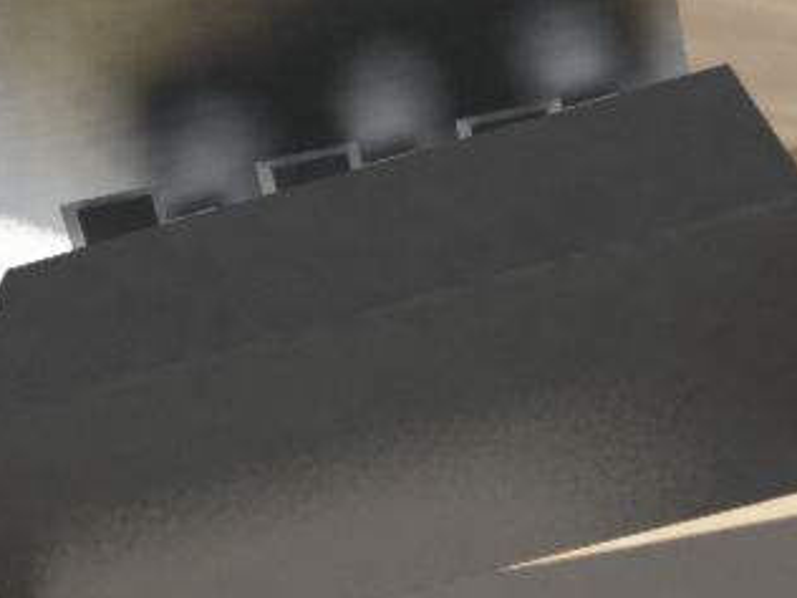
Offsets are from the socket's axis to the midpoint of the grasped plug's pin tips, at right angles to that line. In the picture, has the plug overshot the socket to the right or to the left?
It has overshot to the right.

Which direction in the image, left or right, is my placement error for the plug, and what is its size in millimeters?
Right, 4.4 mm

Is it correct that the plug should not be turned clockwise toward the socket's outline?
No

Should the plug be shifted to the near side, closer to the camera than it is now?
No

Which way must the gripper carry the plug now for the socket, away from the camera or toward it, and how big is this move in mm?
Away from the camera, 1.5 mm.

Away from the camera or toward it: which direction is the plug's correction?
Away from the camera.
